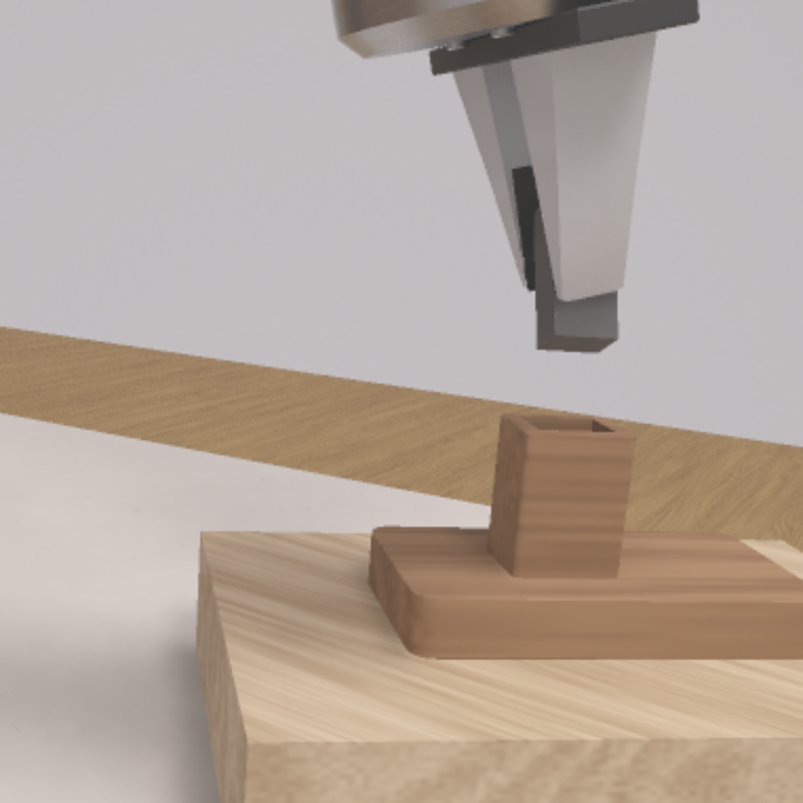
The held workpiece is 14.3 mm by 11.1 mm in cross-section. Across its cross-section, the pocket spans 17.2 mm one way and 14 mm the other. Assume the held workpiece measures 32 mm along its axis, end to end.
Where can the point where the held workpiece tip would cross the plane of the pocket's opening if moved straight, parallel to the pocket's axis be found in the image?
[567, 423]
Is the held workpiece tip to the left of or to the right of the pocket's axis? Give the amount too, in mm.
0 mm
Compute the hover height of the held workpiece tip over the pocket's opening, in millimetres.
17 mm
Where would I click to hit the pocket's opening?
[567, 424]
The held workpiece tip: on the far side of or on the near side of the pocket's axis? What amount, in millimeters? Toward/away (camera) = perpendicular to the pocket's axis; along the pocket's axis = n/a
Hard to tell from this view: somewhere between 4 mm to the near side and 7 mm to the far side. I'd look again from closer, or from another side.
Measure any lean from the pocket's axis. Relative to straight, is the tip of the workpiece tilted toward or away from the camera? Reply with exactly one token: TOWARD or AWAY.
TOWARD
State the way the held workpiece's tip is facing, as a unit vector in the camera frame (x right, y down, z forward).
[-0.01, 0.99, -0.16]
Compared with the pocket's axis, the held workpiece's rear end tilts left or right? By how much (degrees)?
Left, 8°
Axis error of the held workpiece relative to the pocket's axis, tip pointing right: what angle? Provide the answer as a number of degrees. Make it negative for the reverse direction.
8
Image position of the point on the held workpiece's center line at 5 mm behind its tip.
[576, 322]
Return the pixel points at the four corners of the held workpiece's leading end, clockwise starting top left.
[536, 349], [554, 335], [618, 339], [598, 353]
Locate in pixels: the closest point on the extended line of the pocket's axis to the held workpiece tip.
[576, 345]
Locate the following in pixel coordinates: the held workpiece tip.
[577, 344]
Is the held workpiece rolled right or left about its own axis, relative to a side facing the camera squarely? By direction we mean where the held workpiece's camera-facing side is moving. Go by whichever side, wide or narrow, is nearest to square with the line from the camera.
Right
